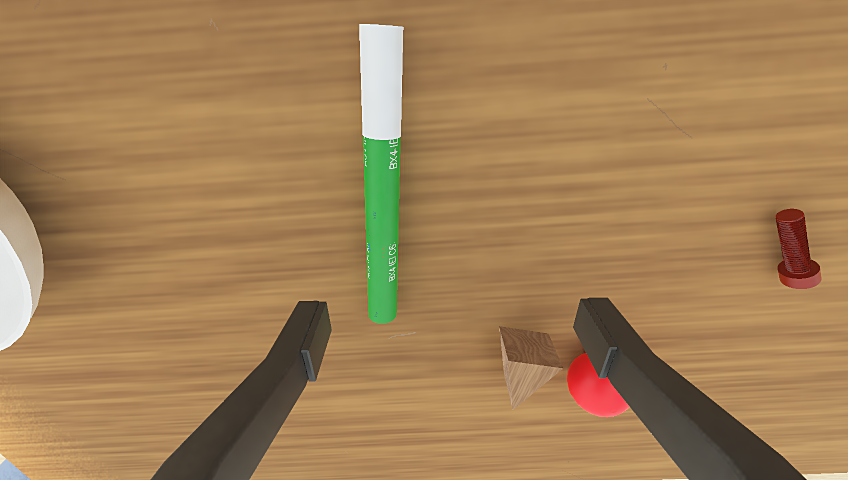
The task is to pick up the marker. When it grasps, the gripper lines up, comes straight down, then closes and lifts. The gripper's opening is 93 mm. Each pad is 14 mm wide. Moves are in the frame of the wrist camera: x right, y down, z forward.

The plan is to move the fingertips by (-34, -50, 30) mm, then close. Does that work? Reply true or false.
true

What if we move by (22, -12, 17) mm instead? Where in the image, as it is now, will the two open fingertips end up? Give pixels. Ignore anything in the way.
(391, 279) and (610, 277)

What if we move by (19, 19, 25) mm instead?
(387, 345) and (595, 343)
